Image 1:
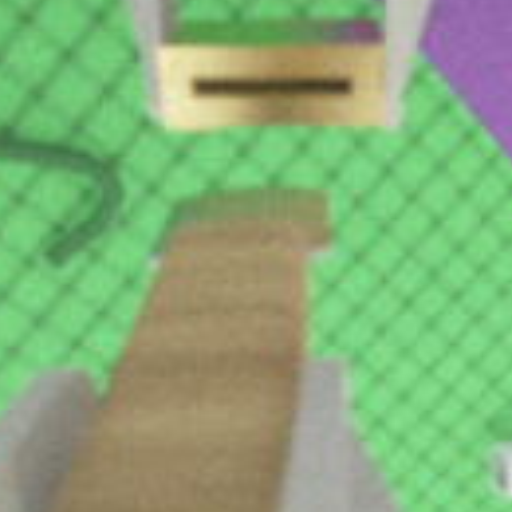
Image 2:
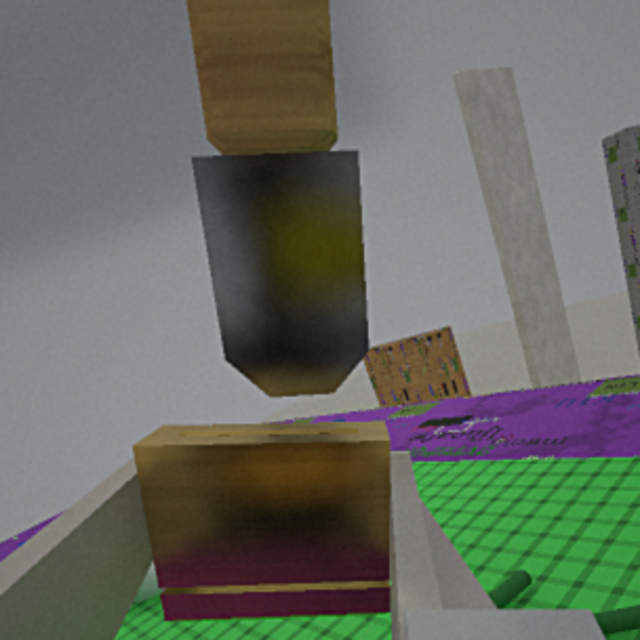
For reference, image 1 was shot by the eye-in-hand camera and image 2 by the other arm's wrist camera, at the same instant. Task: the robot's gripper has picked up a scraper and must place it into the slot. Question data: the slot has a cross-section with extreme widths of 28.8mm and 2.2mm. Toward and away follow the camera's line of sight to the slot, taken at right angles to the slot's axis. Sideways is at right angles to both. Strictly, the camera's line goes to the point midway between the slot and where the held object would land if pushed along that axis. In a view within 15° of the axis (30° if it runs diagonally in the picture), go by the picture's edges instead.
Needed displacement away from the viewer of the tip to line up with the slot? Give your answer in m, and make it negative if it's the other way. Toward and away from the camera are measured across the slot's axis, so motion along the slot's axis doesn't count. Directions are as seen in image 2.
-0.0168
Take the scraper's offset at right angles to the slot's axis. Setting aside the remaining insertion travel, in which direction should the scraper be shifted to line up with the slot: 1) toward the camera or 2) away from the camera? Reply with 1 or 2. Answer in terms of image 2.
1
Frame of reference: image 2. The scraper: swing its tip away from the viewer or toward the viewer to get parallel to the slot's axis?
toward
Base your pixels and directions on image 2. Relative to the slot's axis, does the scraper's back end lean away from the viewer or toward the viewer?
toward
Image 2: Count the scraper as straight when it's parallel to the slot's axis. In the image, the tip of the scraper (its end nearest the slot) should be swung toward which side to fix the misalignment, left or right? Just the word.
left
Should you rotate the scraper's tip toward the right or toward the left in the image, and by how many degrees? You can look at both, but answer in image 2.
Toward the left, 2.8°
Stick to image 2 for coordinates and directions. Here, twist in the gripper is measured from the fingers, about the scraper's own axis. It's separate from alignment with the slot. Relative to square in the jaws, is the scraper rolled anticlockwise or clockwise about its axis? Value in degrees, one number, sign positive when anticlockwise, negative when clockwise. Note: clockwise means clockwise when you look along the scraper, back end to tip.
+0.1
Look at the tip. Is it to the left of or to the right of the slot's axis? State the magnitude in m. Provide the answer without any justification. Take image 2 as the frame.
right, 0.0066 m
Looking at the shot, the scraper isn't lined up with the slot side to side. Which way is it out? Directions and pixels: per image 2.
Right
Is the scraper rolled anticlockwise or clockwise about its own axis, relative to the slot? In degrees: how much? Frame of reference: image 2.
anticlockwise, 1.7 degrees
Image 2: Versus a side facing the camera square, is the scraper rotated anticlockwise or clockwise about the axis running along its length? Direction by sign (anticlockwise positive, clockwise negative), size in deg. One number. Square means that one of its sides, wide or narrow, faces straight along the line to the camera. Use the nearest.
-4.4
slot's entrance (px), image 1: (272, 87)
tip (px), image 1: (254, 187)
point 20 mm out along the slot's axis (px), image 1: (262, 113)
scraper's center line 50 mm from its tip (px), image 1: (235, 277)
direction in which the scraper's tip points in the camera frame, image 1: [-0.06, -0.50, 0.86]
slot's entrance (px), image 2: (269, 432)
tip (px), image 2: (302, 395)
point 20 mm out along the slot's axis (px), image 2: (258, 308)
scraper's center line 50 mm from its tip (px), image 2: (268, 90)
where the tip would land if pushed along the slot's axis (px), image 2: (303, 411)
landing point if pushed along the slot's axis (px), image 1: (255, 182)
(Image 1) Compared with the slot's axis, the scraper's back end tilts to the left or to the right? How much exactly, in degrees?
right, 1.4 degrees
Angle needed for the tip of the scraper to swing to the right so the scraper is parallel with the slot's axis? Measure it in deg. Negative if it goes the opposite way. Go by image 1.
+1.4
